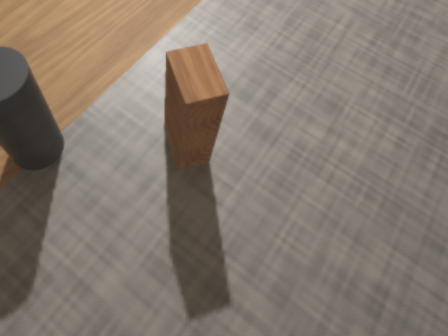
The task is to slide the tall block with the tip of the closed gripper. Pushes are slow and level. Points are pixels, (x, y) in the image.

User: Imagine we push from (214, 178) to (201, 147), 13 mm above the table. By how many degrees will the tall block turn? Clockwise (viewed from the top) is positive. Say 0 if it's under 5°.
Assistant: -20
